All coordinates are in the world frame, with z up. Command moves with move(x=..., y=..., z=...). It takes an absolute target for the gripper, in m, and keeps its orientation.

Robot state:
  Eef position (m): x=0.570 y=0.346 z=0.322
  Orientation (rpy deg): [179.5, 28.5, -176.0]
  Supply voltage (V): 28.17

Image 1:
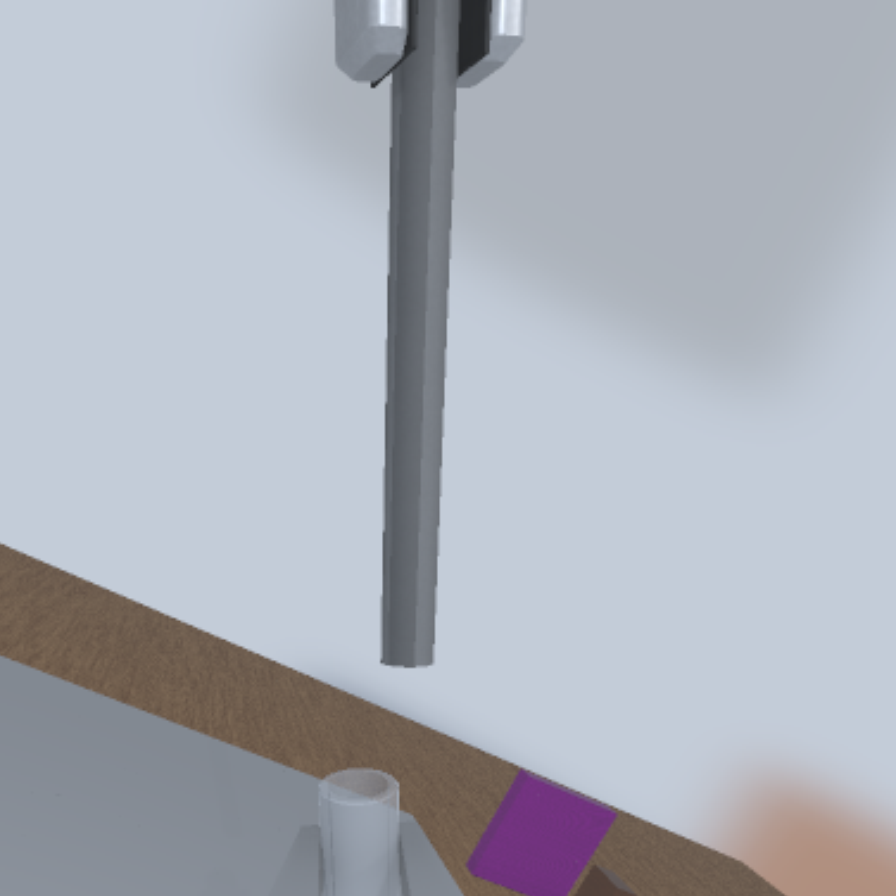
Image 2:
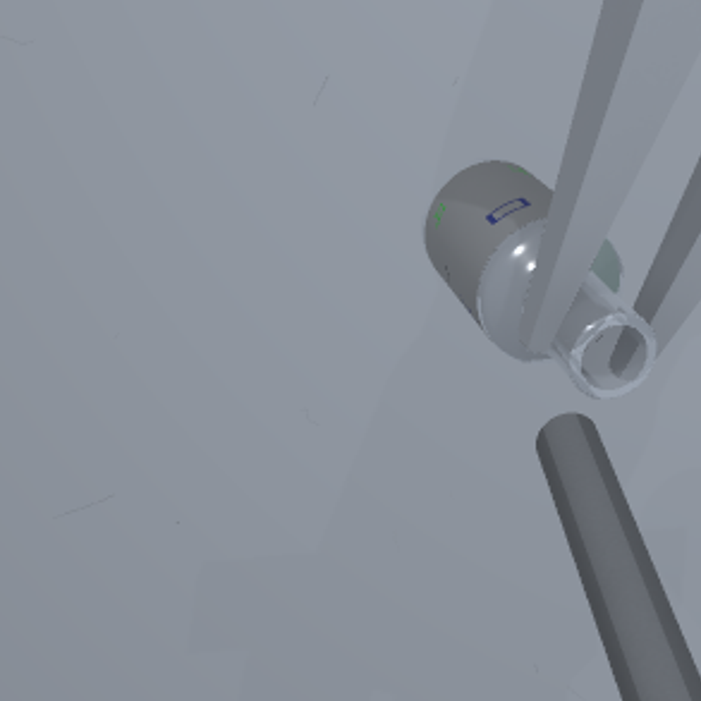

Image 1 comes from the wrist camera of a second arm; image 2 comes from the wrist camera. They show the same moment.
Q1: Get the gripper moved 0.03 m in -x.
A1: move(x=0.540, y=0.346, z=0.322)
